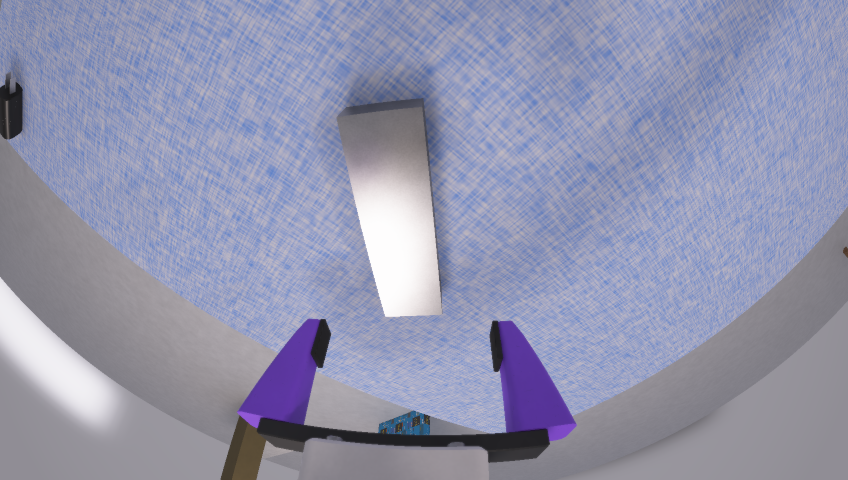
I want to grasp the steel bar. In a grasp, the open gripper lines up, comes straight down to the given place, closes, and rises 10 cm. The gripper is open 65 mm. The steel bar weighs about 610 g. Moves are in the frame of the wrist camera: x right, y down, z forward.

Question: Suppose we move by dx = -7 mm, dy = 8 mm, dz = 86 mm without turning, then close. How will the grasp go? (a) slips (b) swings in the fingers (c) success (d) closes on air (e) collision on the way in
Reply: b

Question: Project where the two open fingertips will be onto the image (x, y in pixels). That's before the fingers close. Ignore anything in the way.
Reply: [355, 304] and [453, 304]

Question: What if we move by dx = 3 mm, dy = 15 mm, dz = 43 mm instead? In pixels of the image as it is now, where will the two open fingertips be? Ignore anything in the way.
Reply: [356, 333] and [478, 334]

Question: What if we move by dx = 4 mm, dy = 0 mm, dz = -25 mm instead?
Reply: [318, 345] and [517, 347]

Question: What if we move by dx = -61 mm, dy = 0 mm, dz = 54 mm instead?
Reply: [260, 297] and [361, 302]

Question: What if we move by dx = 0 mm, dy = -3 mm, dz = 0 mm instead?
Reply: [328, 318] and [490, 319]

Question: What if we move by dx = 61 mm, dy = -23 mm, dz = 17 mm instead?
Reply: [474, 267] and [606, 264]

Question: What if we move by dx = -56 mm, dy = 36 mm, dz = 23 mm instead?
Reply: [248, 371] and [362, 385]

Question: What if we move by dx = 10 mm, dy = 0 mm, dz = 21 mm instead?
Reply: [362, 315] and [502, 315]
